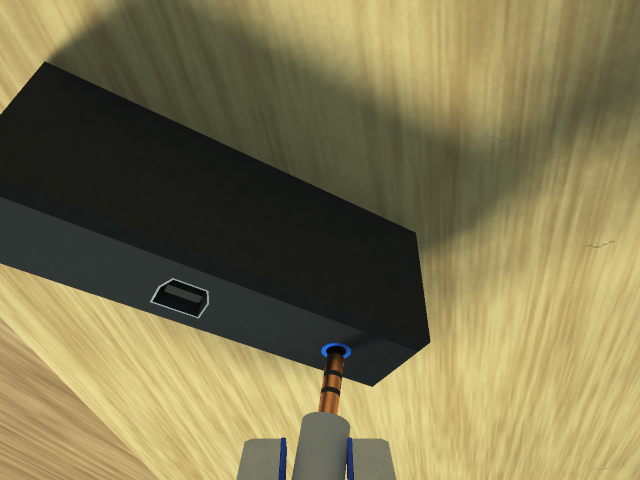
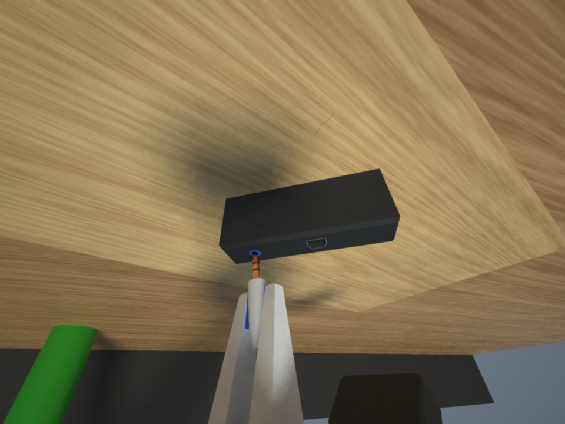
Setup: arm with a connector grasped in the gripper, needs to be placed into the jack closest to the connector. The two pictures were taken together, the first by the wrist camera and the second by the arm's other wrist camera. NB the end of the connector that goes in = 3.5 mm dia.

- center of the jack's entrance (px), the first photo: (336, 351)
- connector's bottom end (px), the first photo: (335, 355)
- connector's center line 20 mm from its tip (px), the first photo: (321, 457)
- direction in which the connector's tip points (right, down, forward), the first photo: [0.14, -0.69, 0.71]
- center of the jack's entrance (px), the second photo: (254, 253)
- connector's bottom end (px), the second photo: (255, 256)
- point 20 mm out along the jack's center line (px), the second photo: (253, 293)
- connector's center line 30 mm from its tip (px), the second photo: (259, 318)
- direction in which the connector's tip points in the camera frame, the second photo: [-0.13, -0.74, 0.66]
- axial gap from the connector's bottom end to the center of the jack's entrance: 1.4 mm
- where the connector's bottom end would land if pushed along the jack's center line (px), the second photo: (255, 253)
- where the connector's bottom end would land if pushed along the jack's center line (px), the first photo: (335, 349)
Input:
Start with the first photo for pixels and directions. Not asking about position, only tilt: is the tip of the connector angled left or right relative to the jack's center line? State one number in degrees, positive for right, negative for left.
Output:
6
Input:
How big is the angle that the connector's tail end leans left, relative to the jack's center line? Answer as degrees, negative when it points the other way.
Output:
6
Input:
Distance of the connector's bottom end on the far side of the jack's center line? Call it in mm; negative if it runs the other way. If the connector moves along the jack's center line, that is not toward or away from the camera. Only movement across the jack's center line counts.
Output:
-0.6
